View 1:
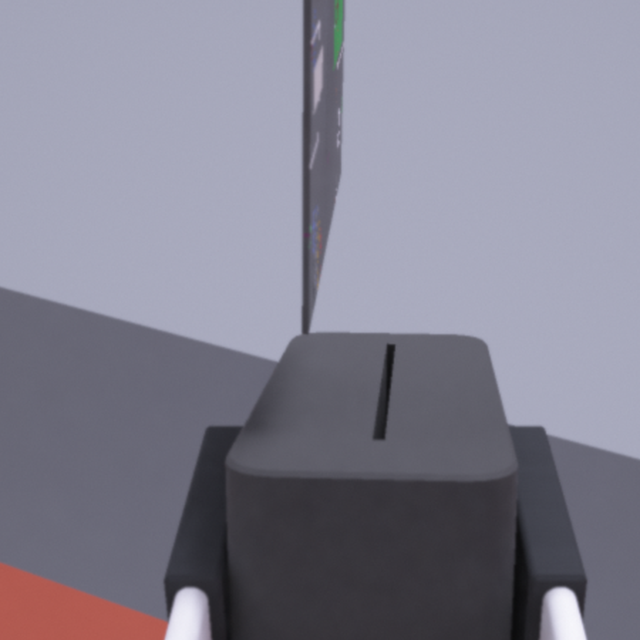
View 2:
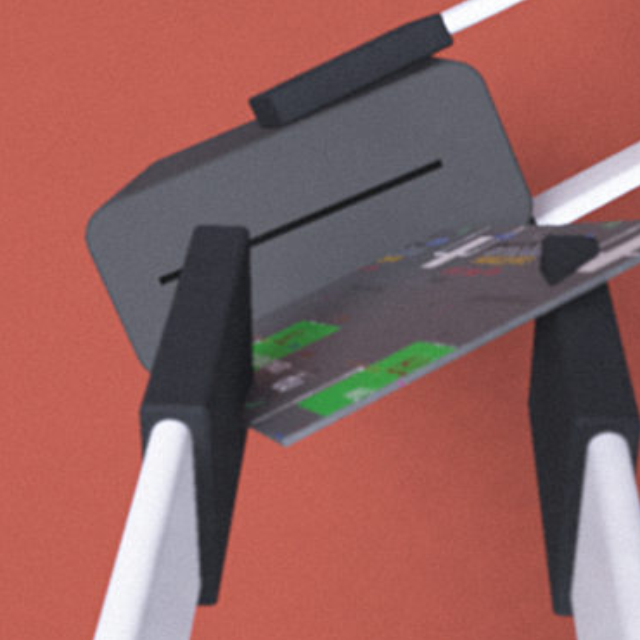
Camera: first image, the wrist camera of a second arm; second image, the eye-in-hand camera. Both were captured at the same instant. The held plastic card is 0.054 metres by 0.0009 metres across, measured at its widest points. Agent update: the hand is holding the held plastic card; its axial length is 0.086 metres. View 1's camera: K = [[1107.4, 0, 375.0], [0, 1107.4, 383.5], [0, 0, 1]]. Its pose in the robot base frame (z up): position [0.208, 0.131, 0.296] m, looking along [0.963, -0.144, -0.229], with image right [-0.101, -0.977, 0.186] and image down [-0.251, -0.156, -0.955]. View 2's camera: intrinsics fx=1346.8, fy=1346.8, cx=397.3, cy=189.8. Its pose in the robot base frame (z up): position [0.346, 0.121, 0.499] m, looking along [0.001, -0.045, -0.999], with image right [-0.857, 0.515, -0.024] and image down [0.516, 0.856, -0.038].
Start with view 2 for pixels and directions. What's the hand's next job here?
Tilt the held plastic card's rear end 15 degrees left and 9 degrees toward the bottom of the picture, pivoting on its leading end. Shift the held plastic card 1.0 cm toward the top of the picture. Then slide it straight in.
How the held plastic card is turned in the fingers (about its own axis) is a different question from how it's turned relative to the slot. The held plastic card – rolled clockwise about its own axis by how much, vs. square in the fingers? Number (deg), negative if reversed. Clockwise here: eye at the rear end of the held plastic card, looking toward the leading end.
-26
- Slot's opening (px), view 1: (385, 384)
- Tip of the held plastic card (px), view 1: (324, 244)
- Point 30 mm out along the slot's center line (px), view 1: (388, 176)
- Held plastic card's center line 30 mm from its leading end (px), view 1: (327, 35)
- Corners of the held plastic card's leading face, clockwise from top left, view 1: (334, 178), (340, 179), (310, 330), (302, 329)
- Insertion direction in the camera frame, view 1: [-0.01, 0.97, 0.25]
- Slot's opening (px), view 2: (301, 222)
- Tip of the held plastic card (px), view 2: (302, 299)
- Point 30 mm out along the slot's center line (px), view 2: (300, 248)
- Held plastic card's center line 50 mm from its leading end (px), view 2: (401, 311)
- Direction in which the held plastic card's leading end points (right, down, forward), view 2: [-0.32, 0.05, 0.95]
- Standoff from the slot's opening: 2.0 cm
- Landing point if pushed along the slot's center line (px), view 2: (302, 277)
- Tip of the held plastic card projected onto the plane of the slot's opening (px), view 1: (324, 376)
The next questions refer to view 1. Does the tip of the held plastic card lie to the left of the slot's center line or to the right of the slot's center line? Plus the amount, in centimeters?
Left, 0.9 cm
